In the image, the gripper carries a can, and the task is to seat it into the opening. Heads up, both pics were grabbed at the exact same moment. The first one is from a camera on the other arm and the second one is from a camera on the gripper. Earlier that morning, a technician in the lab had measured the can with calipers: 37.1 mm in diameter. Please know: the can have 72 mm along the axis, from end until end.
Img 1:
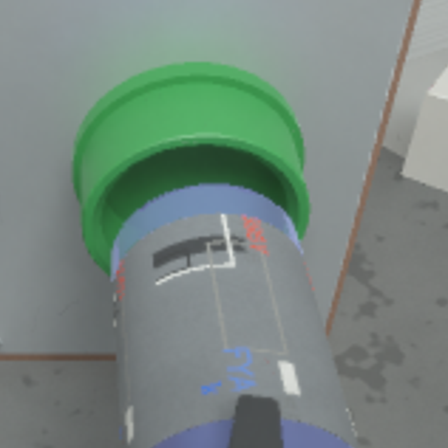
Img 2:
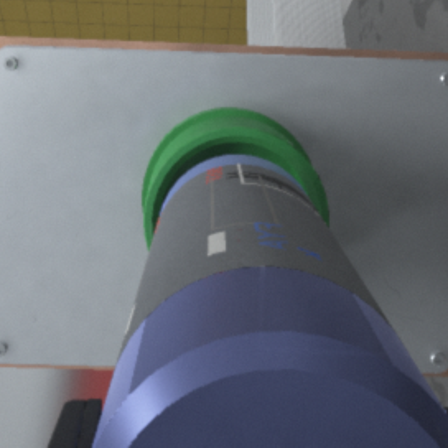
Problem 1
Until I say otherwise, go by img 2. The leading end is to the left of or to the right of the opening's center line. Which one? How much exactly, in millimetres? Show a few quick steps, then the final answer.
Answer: Leading end at (237, 231), opening at (236, 220)
Gap along the axis ≈ 8.9 mm
Pushed straight in, it lands at (233, 217)
Its miss has a component of 2.7 px to the left
Scale that way ≈ 3.95 px/mm
Offset = 2.7 / 3.95 = 0.7 mm
Answer: left, 0.7 mm

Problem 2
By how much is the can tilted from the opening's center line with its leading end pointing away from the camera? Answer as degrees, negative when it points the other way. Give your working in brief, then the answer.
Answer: Leading end at (237, 231)
50 mm back along its center line: (258, 380)
If it were straight, that would be at (278, 382)
The difference has a component of 7.6 px nearer to the camera
At about 7.6 px/mm, that's 7.6 / 7.6 = 1.0 mm
Its tail end leans asin(1.0 / 50) = 1° that way, so its leading end points further from the camera
Answer: 1
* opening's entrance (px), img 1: (194, 225)
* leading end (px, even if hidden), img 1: (202, 250)
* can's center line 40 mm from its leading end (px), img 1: (228, 403)
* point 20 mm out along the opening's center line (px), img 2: (247, 256)
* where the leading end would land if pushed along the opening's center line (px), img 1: (198, 221)

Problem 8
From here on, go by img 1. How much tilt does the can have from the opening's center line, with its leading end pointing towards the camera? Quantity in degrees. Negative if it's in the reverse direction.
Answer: -3

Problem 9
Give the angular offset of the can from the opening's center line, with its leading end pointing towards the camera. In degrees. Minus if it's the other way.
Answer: -3
